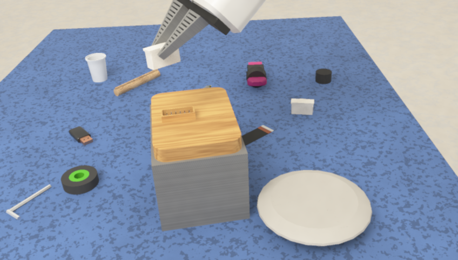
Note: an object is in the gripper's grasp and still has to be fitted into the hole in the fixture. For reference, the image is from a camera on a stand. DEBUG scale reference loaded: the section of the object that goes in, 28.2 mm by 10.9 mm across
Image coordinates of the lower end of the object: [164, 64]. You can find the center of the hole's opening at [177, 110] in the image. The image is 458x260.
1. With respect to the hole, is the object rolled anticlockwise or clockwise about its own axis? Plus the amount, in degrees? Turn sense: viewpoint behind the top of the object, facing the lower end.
anticlockwise, 28 degrees

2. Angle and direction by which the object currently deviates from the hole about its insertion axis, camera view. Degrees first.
28° counterclockwise

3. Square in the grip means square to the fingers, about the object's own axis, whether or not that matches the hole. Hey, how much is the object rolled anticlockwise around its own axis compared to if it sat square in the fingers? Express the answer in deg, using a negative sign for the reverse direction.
9

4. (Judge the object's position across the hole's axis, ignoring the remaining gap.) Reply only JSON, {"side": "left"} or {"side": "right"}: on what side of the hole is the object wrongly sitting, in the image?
{"side": "left"}

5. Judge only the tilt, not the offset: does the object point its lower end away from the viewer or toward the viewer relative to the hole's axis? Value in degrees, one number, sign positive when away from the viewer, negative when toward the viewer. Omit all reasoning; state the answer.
-4

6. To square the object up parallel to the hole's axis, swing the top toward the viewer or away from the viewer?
toward

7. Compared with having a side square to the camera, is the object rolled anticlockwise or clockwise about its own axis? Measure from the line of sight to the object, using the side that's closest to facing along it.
anticlockwise

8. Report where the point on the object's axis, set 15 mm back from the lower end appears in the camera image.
[161, 48]

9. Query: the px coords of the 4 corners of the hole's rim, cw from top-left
[162, 109], [192, 106], [193, 112], [162, 115]

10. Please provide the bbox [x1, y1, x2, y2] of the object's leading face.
[147, 58, 181, 70]

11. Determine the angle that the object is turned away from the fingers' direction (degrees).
48 degrees

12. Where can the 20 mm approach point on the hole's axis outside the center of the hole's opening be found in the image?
[175, 91]

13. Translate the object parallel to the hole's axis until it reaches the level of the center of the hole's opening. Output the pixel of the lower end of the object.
[170, 111]

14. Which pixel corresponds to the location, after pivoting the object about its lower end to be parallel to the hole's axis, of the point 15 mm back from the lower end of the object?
[162, 48]

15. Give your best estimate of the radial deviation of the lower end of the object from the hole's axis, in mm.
7.0 mm
